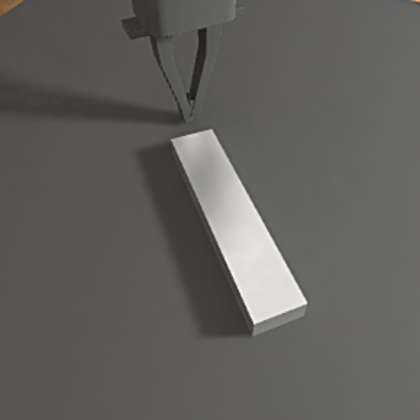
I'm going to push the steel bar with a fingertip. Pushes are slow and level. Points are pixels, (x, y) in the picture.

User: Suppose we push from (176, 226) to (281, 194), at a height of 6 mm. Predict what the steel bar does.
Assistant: It slides, and turns clockwise by about 35° (seen from above).
